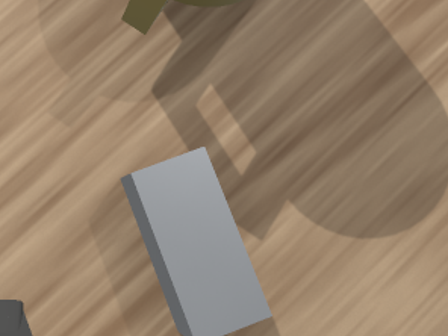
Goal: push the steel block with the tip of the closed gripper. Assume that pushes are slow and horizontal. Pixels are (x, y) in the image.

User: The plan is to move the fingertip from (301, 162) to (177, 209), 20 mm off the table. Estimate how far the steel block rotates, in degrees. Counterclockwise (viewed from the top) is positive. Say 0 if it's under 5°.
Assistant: 41
